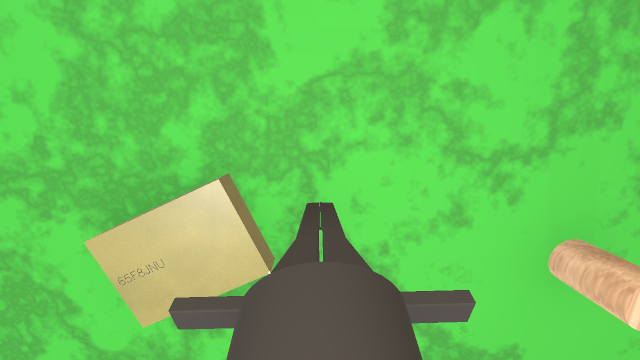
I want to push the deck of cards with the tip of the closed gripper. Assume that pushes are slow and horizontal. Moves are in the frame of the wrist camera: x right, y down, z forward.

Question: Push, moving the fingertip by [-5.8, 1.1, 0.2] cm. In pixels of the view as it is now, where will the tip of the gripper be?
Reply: [217, 224]

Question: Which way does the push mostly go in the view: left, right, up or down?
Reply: left

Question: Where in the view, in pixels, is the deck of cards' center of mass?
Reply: [185, 251]

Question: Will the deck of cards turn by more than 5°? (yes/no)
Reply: yes

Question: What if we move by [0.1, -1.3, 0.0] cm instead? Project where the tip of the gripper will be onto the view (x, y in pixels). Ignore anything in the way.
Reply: [321, 182]
